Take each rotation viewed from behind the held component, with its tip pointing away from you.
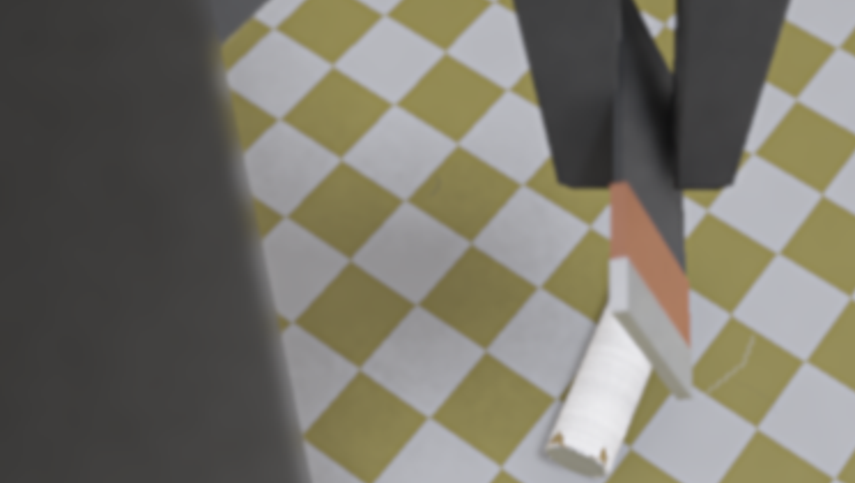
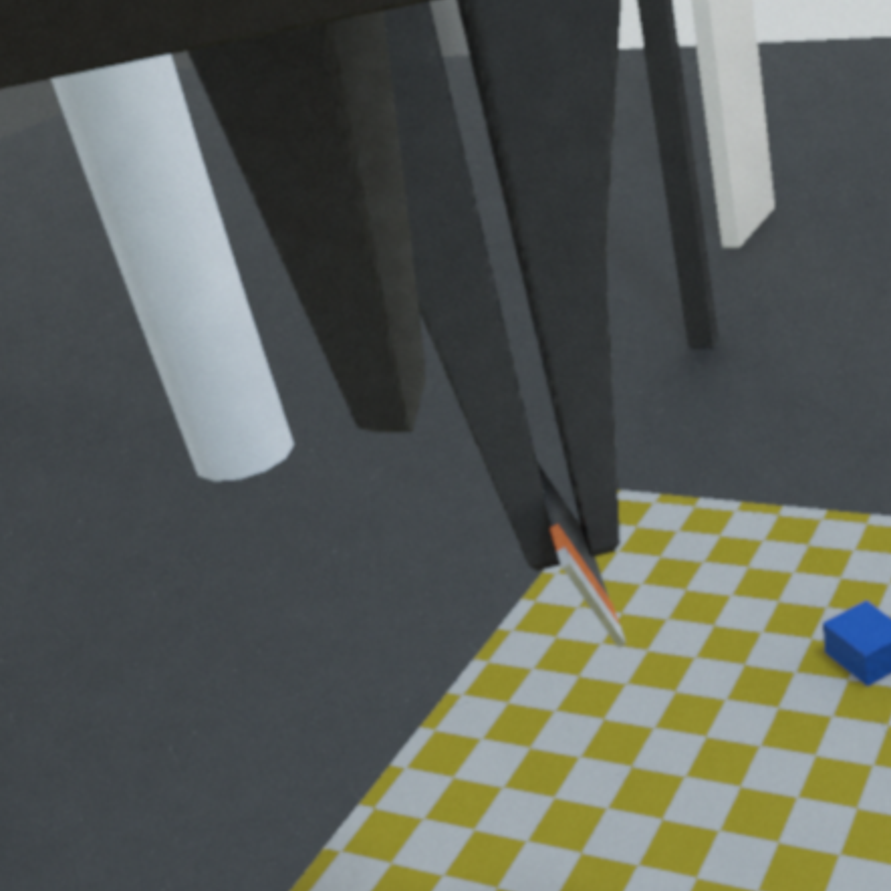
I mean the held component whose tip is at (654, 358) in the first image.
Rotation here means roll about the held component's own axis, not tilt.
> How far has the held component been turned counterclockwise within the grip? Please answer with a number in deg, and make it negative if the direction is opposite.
-18

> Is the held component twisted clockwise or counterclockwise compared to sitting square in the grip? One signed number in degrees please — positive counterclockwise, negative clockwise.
-18
